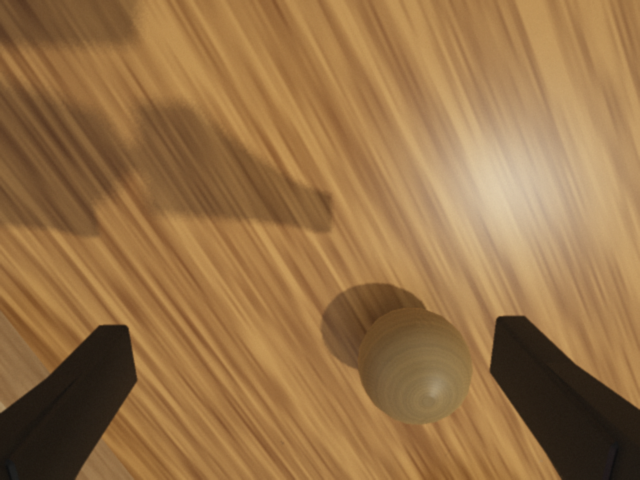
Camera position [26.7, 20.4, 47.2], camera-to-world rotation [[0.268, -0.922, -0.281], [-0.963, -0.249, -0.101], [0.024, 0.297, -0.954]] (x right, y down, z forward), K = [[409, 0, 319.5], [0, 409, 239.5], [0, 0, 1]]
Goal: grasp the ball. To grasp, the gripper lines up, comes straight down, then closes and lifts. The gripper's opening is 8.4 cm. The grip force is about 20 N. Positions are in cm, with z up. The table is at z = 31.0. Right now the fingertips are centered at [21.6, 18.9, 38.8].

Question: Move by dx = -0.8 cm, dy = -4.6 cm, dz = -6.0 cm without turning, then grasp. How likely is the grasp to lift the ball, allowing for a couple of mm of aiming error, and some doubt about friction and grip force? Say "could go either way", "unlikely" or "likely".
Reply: unlikely
